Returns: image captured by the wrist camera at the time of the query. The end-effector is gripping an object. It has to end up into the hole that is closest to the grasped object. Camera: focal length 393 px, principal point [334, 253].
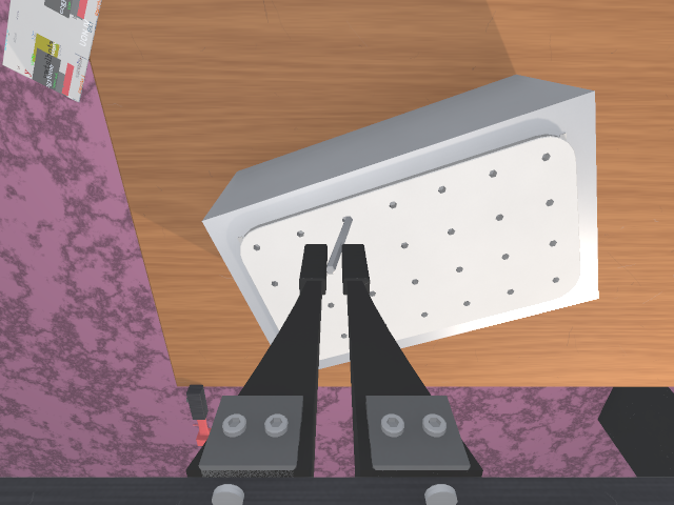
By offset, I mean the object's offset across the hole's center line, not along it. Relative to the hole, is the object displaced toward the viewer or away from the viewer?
Toward the viewer
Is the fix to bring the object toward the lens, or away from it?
Away from the lens, 4.7 mm.
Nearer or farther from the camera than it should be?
nearer
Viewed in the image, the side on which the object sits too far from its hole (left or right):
Right
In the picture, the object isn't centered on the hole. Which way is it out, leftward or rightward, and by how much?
Rightward, 1.6 mm
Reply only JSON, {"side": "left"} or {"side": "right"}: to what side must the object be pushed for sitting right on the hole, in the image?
{"side": "left"}
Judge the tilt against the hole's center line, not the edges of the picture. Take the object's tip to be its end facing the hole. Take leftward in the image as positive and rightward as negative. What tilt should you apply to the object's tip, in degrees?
10°
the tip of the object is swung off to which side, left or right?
right
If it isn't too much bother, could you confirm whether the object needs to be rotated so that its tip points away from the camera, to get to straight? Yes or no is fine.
No
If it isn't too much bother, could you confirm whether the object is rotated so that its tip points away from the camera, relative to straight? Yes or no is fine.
Yes
